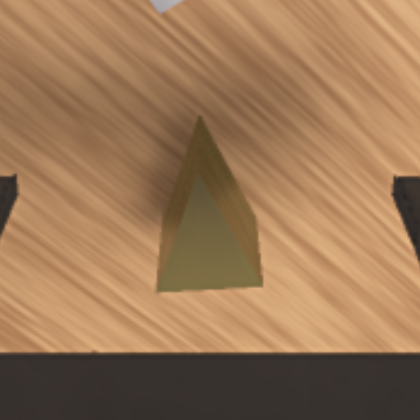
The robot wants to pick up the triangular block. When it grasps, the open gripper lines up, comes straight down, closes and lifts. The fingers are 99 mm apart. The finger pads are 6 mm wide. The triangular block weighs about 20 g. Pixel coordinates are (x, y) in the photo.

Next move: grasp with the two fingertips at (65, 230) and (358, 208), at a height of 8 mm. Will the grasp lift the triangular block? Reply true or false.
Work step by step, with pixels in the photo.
Way in: clear.
The fingers overlap it by 22 mm from their tips.
Width at the pads: 29 mm
Once gripped, the pads press on it about 20° from head-on.
Weight: about 20 g
Center of mass: (205, 217), 7 mm horizontally from the middle of where it's gripped
The pads can hold that.
Answer: true
